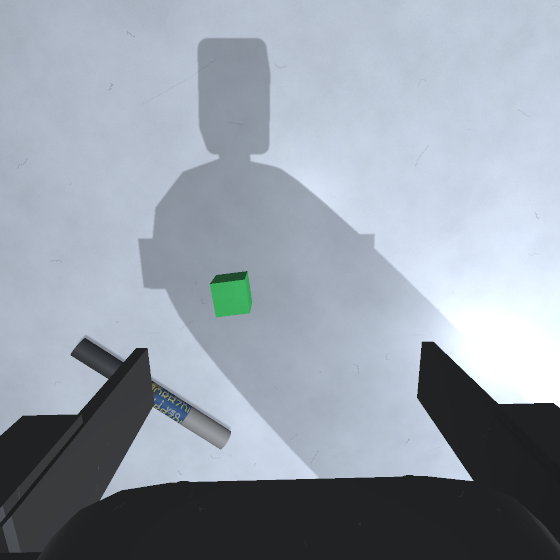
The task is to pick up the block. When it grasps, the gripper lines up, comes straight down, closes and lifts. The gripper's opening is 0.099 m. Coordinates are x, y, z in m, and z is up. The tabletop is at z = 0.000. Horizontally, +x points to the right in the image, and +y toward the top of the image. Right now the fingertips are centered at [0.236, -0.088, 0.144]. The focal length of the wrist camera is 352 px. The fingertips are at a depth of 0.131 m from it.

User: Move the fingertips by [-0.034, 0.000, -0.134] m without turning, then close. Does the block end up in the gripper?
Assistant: Yes.

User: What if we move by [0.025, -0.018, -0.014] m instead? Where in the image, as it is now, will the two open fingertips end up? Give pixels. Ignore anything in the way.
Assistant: [227, 395] and [459, 390]

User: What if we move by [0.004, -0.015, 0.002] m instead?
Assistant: [164, 412] and [427, 406]
